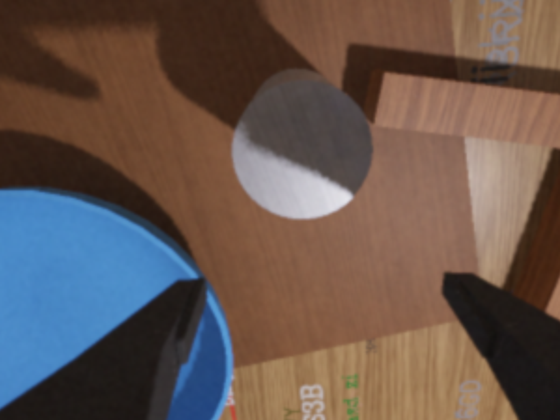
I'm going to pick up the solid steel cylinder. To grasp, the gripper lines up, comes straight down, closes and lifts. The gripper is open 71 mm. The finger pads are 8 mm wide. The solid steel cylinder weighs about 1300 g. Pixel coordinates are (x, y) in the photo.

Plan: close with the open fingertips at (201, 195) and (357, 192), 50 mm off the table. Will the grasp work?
No.
